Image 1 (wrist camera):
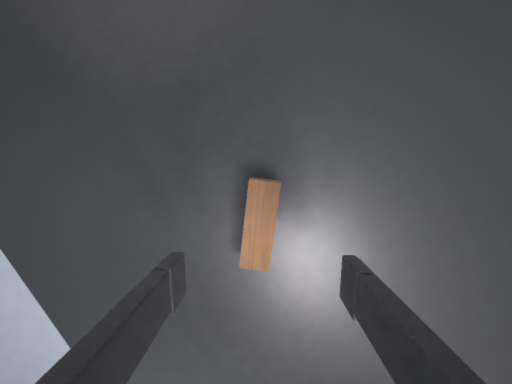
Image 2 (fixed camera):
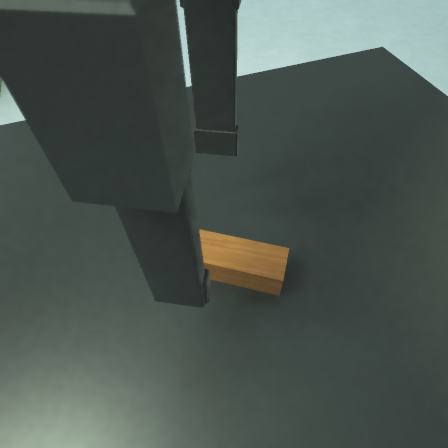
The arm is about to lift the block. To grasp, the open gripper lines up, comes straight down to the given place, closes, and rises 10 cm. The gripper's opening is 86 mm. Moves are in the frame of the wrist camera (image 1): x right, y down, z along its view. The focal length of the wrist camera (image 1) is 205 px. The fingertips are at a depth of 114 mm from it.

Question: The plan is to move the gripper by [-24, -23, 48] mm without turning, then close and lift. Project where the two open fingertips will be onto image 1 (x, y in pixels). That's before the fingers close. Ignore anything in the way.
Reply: [175, 220] and [283, 221]

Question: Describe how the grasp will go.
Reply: It's held firmly, and lifts cleanly.
